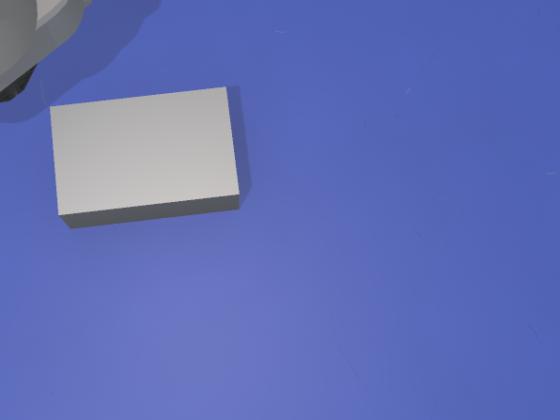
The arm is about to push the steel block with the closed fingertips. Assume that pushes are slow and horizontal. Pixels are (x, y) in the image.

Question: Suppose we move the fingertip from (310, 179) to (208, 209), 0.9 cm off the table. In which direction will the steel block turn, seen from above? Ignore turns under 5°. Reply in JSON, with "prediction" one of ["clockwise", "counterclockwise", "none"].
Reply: {"prediction": "clockwise"}
